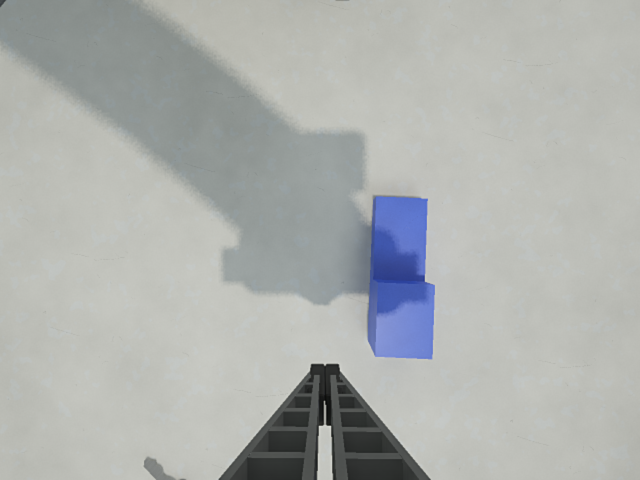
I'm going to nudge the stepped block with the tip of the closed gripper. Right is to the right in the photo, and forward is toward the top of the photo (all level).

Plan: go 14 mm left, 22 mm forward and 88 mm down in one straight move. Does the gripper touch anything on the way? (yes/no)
no
